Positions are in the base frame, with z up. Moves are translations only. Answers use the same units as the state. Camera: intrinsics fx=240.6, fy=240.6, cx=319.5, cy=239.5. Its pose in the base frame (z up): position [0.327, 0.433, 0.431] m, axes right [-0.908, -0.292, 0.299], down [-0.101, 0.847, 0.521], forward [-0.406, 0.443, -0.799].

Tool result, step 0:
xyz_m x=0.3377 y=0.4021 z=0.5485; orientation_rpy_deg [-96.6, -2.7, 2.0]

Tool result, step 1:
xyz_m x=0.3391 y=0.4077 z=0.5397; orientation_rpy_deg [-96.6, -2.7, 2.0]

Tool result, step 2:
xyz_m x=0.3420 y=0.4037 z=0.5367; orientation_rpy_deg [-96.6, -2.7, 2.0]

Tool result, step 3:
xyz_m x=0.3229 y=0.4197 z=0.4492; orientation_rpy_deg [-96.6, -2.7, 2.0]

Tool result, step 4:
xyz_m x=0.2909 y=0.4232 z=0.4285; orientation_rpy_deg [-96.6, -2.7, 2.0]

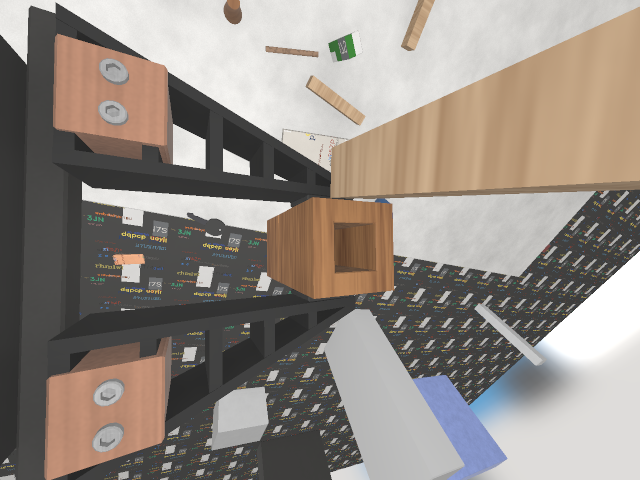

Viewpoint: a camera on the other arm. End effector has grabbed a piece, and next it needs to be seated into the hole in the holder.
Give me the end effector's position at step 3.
x=0.3229 y=0.4197 z=0.4492

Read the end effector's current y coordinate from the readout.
0.4232

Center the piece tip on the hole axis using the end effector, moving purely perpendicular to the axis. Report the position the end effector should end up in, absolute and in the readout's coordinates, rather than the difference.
x=0.2865 y=0.4401 z=0.4397
